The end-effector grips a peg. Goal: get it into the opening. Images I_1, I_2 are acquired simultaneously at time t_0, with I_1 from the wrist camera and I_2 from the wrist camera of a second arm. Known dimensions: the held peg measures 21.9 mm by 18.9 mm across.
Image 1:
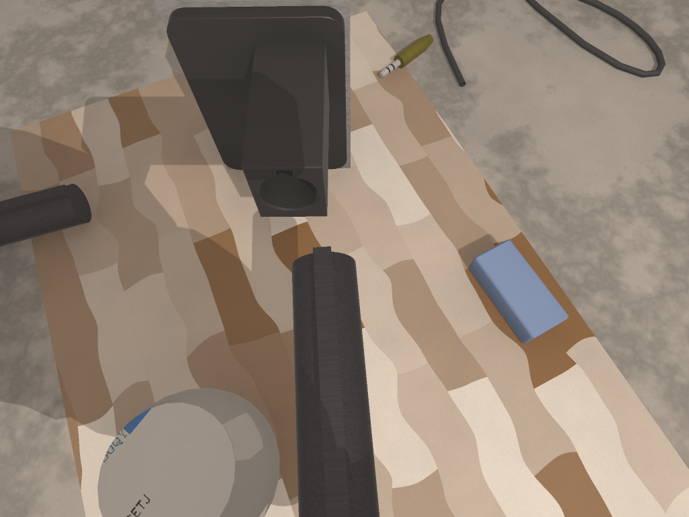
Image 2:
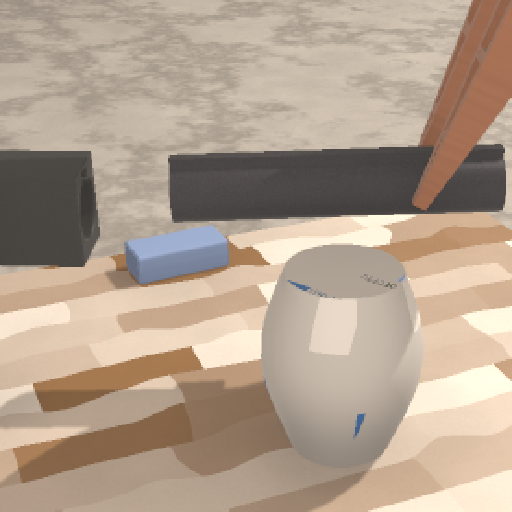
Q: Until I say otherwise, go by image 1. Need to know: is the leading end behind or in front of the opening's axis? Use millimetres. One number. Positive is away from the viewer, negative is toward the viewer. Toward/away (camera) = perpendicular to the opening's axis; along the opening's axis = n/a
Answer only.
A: -2.0

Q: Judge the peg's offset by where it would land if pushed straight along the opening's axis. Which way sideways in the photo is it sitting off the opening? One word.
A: right

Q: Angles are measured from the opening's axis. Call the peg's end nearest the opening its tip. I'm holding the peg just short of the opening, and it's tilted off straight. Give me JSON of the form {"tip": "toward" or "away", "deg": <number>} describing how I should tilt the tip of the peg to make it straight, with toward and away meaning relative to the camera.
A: {"tip": "toward", "deg": 2}

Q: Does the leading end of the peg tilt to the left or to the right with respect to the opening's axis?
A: left

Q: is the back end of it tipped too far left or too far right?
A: right
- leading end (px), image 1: (323, 265)
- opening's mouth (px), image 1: (288, 194)
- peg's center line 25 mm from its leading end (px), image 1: (329, 349)
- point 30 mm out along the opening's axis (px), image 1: (283, 283)
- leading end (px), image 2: (172, 193)
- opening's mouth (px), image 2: (88, 208)
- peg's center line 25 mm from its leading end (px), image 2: (249, 191)
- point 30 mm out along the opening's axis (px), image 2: (183, 210)
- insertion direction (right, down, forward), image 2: [-1.00, -0.02, 0.01]
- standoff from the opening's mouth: 24.8 mm
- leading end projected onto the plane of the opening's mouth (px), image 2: (96, 192)
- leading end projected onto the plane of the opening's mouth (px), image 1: (325, 193)

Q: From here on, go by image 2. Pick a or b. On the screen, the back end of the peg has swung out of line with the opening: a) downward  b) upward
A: b

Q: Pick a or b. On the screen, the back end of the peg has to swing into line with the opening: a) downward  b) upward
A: a
